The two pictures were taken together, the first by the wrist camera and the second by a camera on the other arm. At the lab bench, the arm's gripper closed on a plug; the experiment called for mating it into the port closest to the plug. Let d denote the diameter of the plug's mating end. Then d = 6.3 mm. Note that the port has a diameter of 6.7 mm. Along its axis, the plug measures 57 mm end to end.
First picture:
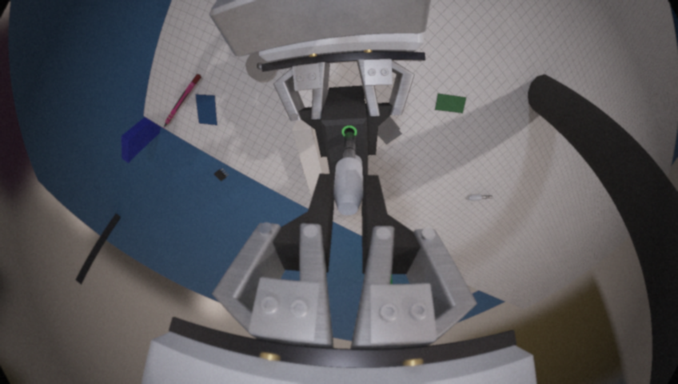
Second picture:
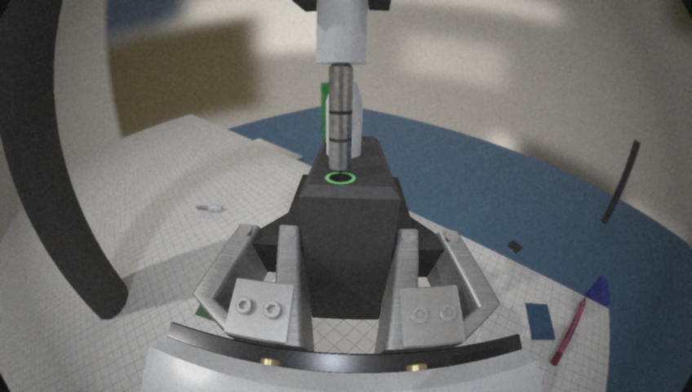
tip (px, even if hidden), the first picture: (349, 135)
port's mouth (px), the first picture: (349, 132)
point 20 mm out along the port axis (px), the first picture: (348, 151)
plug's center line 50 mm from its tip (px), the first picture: (348, 197)
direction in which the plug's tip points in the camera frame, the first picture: [0.05, -0.71, 0.70]
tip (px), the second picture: (340, 169)
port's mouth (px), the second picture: (340, 177)
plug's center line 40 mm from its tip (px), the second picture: (341, 27)
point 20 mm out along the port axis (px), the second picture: (341, 107)
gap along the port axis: 0.0018 m
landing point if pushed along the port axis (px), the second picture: (339, 175)
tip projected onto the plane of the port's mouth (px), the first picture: (349, 134)
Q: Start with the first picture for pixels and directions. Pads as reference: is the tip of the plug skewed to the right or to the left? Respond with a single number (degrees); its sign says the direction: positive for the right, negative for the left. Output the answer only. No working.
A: 0.0
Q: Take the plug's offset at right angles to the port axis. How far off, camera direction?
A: 1.6 mm too far from the camera.
